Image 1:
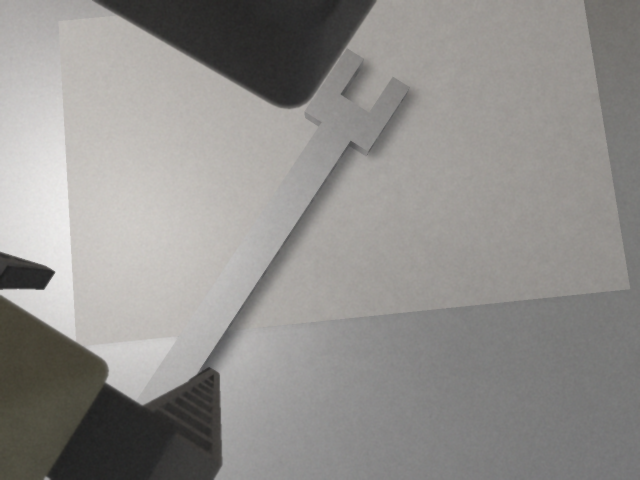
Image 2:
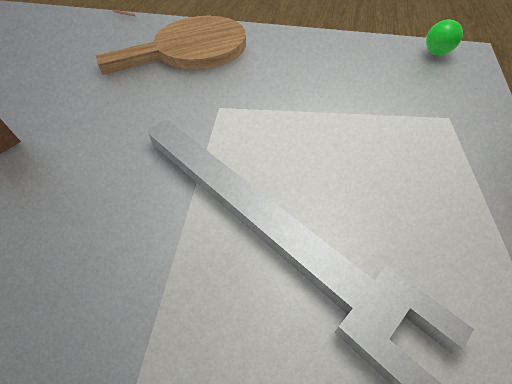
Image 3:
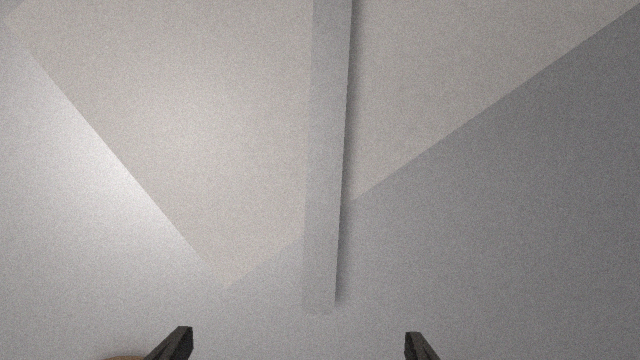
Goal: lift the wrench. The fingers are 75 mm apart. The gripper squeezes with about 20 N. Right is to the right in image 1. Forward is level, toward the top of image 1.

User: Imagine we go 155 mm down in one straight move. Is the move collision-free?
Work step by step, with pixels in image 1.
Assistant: Path of the gripper's tip: (126, 328) to (204, 315)
Height above the table: 170 mm to 15 mm
Nothing is in the way.
Answer: Yes.
